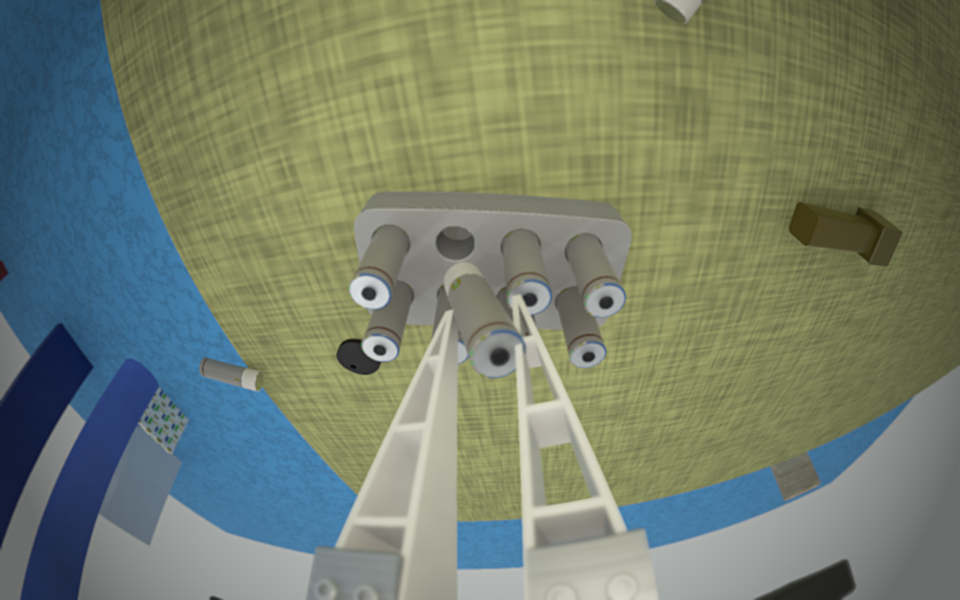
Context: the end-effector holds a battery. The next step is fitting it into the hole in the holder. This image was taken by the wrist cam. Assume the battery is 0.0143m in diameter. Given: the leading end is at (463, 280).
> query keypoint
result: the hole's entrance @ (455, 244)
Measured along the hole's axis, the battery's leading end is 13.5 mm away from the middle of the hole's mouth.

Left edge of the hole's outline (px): (435, 242)
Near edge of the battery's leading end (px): (464, 262)
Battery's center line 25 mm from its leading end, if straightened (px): (459, 326)
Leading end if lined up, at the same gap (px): (452, 262)
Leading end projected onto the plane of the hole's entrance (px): (464, 261)
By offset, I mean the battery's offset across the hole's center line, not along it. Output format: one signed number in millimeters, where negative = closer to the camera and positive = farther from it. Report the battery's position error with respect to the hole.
7
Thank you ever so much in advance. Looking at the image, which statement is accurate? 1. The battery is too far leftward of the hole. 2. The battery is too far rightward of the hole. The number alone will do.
2
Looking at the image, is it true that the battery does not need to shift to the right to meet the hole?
Yes
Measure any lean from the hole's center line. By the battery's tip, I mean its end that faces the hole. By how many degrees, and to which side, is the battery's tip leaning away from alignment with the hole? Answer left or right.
11 degrees, left
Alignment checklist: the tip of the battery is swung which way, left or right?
left
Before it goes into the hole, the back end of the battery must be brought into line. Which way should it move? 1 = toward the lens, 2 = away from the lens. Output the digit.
2
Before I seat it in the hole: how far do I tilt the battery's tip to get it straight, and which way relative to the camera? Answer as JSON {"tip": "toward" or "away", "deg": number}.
{"tip": "toward", "deg": 14}
